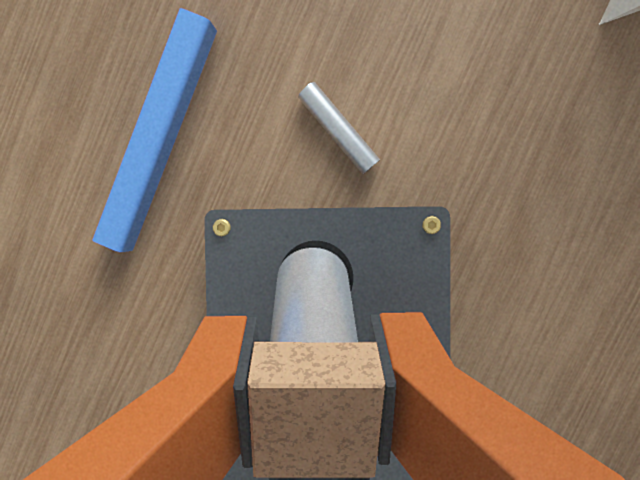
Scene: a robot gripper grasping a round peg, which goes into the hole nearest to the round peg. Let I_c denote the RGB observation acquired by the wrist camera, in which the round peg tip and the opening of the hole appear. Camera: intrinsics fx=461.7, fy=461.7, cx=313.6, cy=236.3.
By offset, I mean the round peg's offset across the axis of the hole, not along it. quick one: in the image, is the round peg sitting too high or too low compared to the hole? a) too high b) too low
a

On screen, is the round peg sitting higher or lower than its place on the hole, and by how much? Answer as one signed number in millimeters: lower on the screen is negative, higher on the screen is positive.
+1.8 mm

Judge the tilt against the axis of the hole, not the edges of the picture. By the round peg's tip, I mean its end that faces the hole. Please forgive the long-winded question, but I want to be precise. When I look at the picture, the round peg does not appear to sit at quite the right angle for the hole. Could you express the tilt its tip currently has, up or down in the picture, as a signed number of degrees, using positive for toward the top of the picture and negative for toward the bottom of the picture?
+23°

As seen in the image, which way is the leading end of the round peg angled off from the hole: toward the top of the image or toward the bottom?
top

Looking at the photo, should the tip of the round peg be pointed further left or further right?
It should be pointed further right.

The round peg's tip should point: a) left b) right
b
